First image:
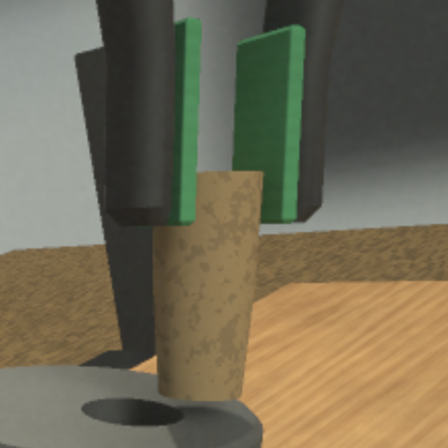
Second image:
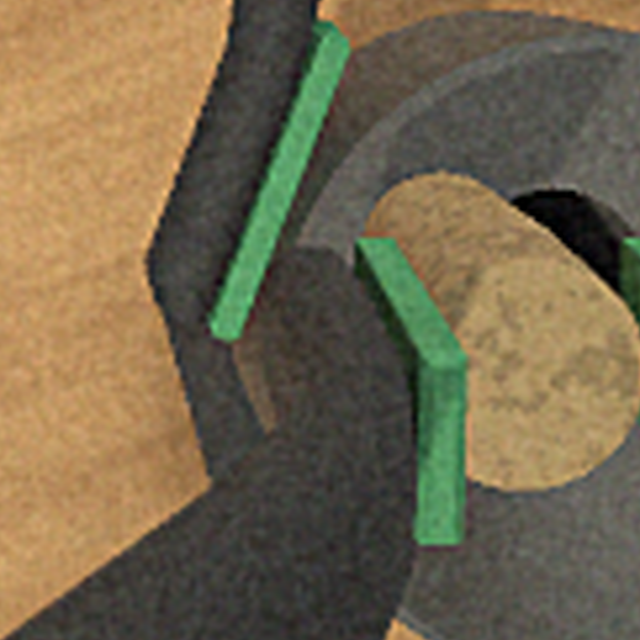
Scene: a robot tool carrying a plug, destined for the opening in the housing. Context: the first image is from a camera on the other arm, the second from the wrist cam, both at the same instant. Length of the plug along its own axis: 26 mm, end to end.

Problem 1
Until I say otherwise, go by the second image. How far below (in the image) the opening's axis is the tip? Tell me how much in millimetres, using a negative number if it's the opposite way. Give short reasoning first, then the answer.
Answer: Tip at (438, 248), opening at (552, 285)
Gap along the axis ≈ 2.2 mm
Pushed straight in, it lands at (431, 243)
Its miss has a component of 42.4 px toward the top of the picture
Scale that way ≈ 15.63 px/mm
Offset = 42.4 / 15.63 = 2.7 mm
Final answer: -2.7

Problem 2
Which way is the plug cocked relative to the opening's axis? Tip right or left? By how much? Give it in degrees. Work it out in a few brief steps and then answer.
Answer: Tip at (438, 248)
20 mm back along its center line: (502, 339)
If it were straight, that would be at (508, 303)
The difference has a component of 5.4 px left
At about 18.43 px/mm, that's 5.4 / 18.43 = 0.3 mm
Its tail end leans asin(0.3 / 20) = 1° that way, so its tip points right
Final answer: 1 degree right

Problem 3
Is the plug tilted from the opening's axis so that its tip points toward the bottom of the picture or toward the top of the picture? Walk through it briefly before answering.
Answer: Tip at (438, 248)
20 mm back along its center line: (502, 339)
If it were straight, that would be at (508, 303)
The difference has a component of 36.6 px toward the bottom of the picture
At about 18.37 px/mm, that's 36.6 / 18.37 = 2.0 mm
Its tail end leans asin(2.0 / 20) = 6° that way, so its tip points toward the top of the picture
Final answer: Up

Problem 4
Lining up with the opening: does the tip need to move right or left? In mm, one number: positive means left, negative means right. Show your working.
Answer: Tip at (438, 248), opening at (552, 285)
Gap along the axis ≈ 2.2 mm
Pushed straight in, it lands at (431, 243)
Its miss has a component of 121.2 px left
Scale that way ≈ 15.67 px/mm
Offset = 121.2 / 15.67 = 7.7 mm
Final answer: -7.7
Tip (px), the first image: (199, 394)
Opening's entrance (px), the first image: (131, 411)
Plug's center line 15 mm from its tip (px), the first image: (203, 271)
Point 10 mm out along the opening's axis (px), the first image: (137, 332)
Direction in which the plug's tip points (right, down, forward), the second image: [-0.01, -0.15, 0.99]
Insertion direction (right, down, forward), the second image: [-0.02, -0.05, 1.00]
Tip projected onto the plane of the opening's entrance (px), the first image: (197, 411)
